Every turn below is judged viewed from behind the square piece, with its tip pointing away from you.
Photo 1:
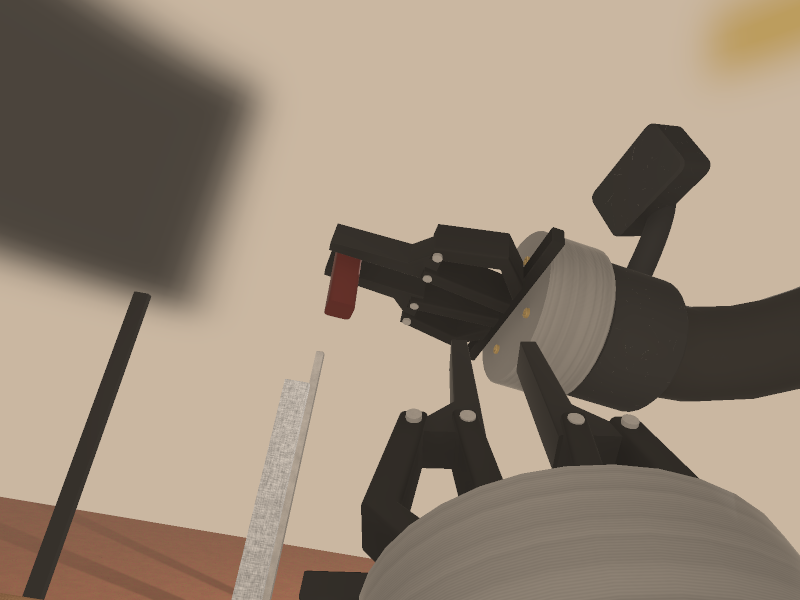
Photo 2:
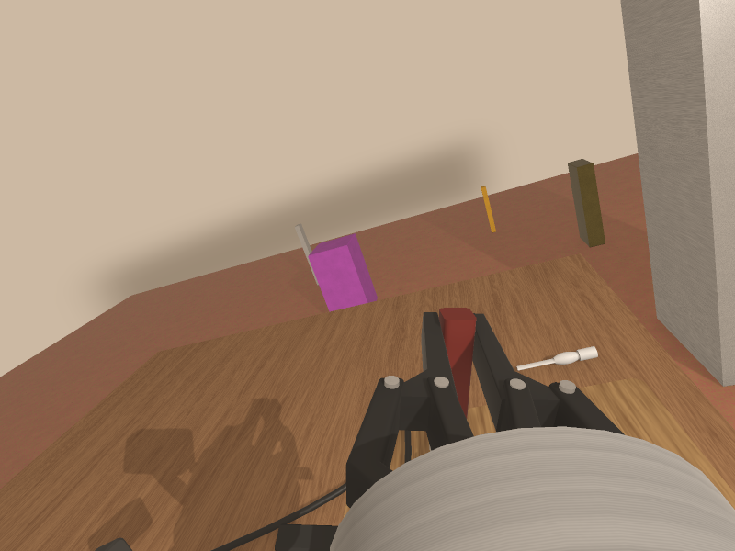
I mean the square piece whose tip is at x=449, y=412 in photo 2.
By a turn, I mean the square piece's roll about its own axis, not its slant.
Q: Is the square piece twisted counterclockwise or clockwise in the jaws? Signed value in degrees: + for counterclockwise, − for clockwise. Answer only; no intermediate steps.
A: 5

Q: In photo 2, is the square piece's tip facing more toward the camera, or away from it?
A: away
